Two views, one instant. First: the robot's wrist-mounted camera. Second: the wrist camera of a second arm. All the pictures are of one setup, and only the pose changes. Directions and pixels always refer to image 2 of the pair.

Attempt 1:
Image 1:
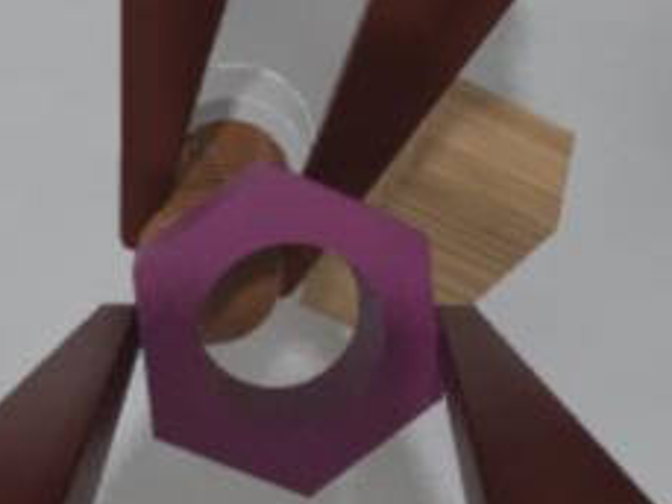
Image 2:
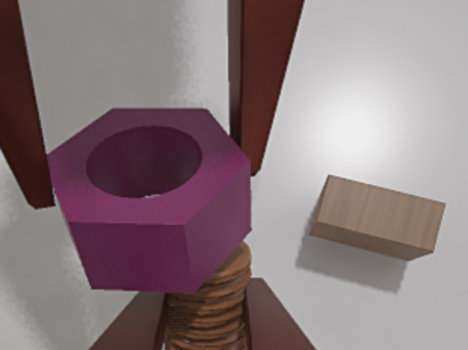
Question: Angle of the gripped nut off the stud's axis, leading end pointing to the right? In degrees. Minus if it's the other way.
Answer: 3.7
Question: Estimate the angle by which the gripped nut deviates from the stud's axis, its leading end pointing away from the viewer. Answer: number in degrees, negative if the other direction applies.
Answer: 16.0
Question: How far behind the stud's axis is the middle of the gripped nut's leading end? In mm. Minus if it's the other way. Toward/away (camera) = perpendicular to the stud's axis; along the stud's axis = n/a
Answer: -2.2
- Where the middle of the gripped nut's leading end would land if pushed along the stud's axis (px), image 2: [159, 257]
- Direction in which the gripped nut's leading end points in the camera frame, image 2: [0.05, 0.68, 0.73]

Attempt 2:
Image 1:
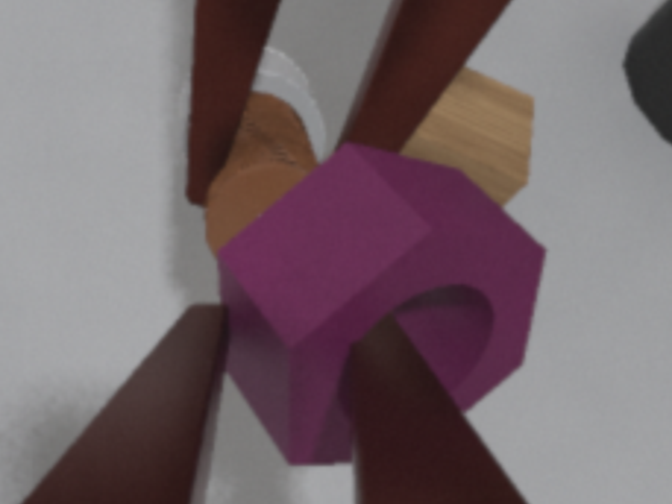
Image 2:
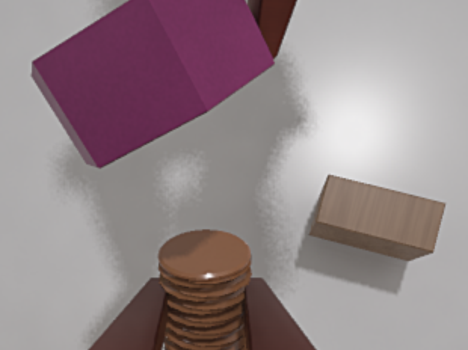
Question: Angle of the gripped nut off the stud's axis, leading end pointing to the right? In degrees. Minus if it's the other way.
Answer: 26.6
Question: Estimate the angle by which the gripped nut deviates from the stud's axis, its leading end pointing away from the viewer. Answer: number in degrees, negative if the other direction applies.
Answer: -11.3
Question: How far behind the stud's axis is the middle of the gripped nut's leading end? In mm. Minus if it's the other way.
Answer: -9.2
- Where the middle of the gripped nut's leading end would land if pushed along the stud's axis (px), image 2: [184, 271]
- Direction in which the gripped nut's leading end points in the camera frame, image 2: [0.47, 0.82, 0.32]
